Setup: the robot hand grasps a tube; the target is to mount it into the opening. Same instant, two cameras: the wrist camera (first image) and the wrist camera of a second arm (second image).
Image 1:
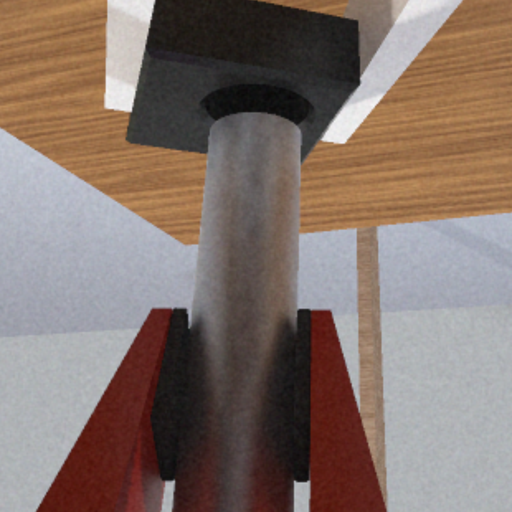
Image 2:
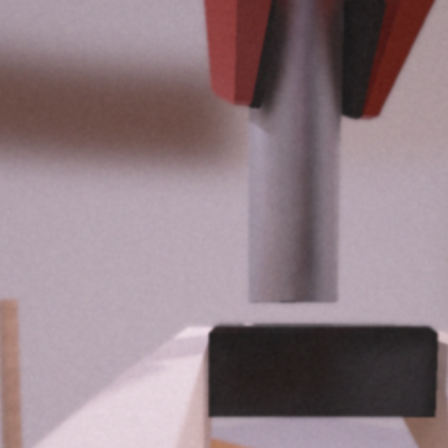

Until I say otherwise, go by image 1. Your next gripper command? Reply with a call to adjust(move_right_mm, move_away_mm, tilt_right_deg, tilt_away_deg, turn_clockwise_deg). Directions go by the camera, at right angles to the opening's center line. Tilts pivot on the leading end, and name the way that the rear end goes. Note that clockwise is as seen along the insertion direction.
adjust(0.0, 0.0, 0, 0, 0)
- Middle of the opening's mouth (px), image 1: (256, 114)
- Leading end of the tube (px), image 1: (255, 134)
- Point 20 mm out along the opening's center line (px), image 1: (251, 205)
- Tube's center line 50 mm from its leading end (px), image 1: (239, 405)
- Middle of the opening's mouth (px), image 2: (292, 324)
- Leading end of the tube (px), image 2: (292, 302)
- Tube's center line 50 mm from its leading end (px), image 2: (295, 49)
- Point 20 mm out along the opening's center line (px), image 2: (293, 226)
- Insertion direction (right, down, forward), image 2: [0.00, 0.99, 0.10]
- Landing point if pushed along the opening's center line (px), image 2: (292, 324)
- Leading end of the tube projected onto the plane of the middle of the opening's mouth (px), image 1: (256, 114)
